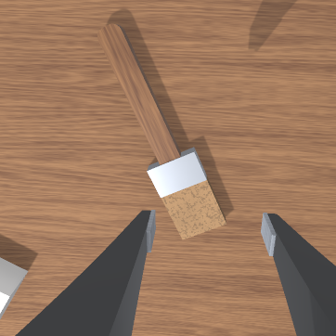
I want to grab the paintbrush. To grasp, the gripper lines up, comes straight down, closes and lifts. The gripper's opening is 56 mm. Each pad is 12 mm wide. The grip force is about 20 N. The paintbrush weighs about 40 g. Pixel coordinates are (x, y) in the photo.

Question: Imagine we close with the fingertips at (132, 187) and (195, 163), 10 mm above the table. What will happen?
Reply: A finger hits the paintbrush on the way in.
